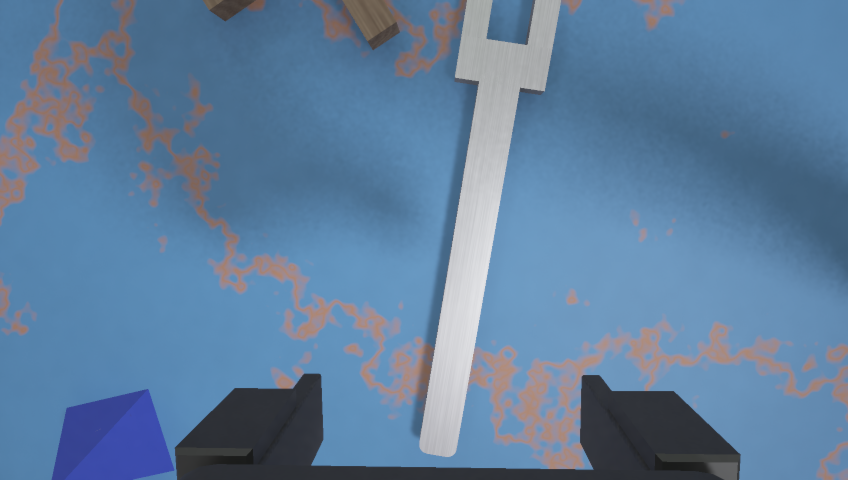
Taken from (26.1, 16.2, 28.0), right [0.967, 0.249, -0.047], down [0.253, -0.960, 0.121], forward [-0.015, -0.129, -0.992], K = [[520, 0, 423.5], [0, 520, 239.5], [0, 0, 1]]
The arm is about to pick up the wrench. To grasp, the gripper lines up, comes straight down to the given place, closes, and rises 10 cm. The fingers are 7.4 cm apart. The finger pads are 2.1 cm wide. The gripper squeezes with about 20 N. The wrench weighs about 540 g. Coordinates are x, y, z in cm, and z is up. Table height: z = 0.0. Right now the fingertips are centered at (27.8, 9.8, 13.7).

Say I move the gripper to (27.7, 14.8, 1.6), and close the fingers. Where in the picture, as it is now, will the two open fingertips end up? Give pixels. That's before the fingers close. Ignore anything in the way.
(399, 211) and (546, 210)

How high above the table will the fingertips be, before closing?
1.6 cm

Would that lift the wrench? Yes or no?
No

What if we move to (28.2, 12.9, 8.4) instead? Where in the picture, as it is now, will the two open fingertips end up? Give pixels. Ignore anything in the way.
(383, 275) and (578, 275)

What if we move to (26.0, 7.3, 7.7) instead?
(300, 388) and (480, 389)
